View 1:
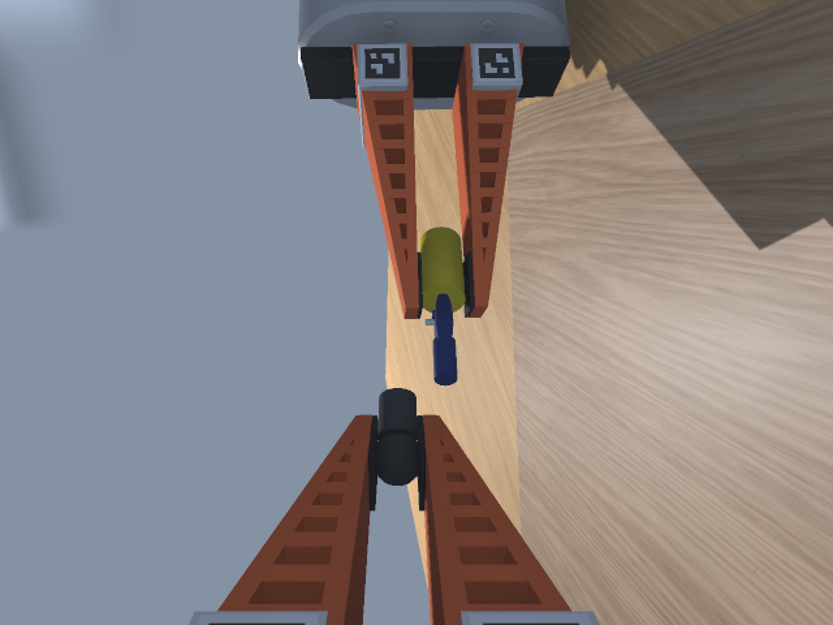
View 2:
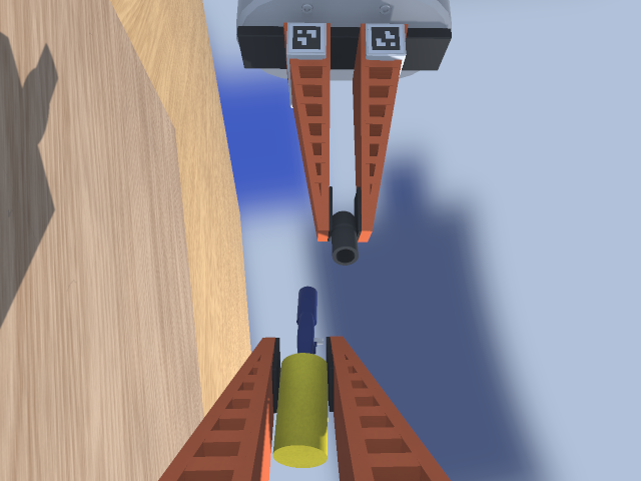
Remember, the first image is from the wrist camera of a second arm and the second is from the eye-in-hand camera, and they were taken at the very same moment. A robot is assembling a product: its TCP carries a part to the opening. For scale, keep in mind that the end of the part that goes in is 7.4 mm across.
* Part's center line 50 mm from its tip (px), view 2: [302, 417]
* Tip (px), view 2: [308, 292]
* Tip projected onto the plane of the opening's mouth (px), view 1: [447, 413]
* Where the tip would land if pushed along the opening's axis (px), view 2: [308, 270]
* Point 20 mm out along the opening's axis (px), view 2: [348, 294]
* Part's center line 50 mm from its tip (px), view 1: [441, 264]
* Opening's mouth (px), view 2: [345, 256]
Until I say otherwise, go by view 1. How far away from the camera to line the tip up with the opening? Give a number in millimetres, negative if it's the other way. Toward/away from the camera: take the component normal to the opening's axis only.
-9
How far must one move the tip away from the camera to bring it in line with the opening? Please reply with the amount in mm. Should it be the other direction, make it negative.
-9
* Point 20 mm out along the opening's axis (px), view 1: [397, 341]
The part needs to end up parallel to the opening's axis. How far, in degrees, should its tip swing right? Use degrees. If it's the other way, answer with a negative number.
1
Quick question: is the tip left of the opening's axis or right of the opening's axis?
Right
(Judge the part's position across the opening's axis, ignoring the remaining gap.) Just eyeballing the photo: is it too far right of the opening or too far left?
It's too far right.
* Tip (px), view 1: [445, 379]
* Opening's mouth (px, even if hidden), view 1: [397, 398]
